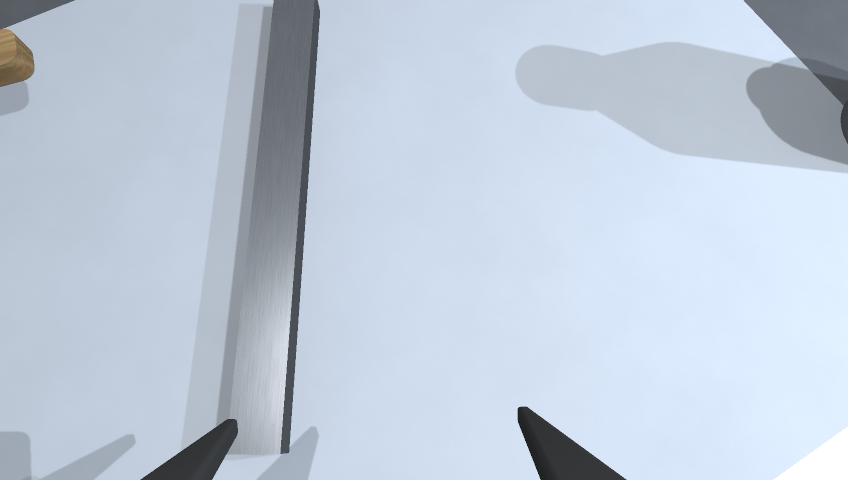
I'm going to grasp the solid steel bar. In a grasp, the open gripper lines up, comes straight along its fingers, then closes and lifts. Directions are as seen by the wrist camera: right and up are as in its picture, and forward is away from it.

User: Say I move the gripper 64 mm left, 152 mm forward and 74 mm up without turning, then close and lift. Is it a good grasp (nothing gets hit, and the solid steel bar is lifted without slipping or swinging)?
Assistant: Yes.

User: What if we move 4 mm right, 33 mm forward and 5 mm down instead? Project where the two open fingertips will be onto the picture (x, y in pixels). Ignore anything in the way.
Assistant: [284, 409] and [512, 399]

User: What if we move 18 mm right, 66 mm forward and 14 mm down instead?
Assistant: [342, 405] and [535, 397]

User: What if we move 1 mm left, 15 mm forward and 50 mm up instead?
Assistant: [249, 236] and [503, 227]

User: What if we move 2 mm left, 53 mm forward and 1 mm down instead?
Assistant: [280, 378] and [486, 370]

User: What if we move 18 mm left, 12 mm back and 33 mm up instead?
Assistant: [145, 308] and [451, 296]

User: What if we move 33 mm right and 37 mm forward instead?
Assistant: [374, 389] and [597, 379]

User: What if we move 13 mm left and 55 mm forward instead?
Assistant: [253, 375] and [457, 367]
